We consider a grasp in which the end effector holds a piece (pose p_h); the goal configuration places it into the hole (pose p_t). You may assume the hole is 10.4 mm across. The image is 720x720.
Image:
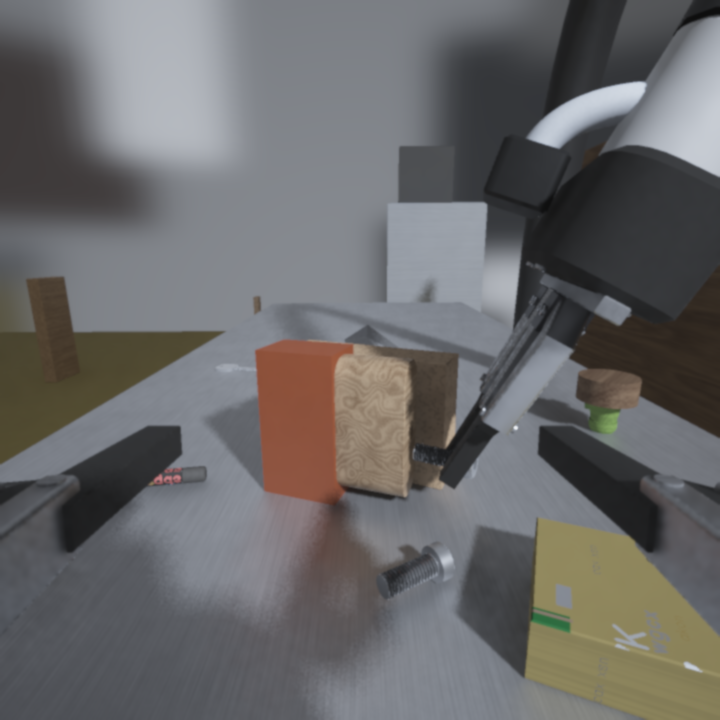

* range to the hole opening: 24.4 cm
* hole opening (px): (410, 429)
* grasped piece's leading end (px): (415, 451)
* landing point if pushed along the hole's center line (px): (409, 450)
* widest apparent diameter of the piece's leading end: 18 px
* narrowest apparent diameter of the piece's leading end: 6 px
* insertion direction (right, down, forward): [-0.94, -0.08, 0.34]
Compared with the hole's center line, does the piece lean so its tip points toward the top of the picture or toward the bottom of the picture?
up
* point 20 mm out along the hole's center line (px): (447, 434)
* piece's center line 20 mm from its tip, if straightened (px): (452, 456)
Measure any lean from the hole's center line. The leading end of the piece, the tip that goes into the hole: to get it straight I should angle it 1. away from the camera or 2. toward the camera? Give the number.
2
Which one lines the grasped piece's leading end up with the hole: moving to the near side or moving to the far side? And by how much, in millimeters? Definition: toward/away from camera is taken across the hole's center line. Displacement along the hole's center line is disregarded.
Hard to tell from this view: somewhere between 7.0 mm to the near side and 4.0 mm to the far side. A closer look or another angle would help.
